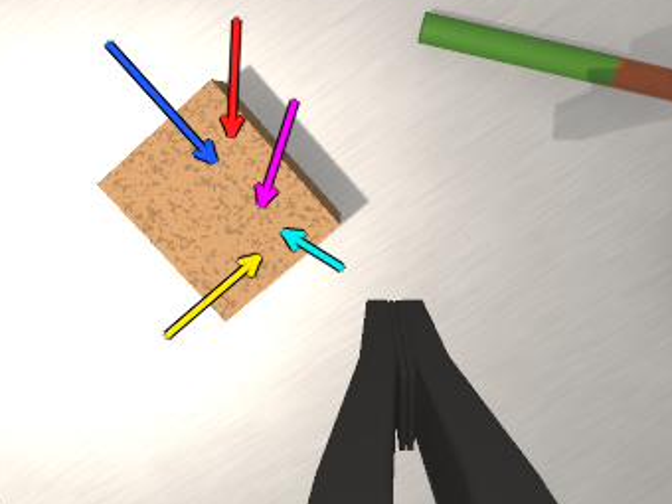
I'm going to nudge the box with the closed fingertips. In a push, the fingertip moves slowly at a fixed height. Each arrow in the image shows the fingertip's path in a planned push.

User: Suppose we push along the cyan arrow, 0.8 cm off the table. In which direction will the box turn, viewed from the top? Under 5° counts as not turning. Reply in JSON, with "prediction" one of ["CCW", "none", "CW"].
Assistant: {"prediction": "none"}
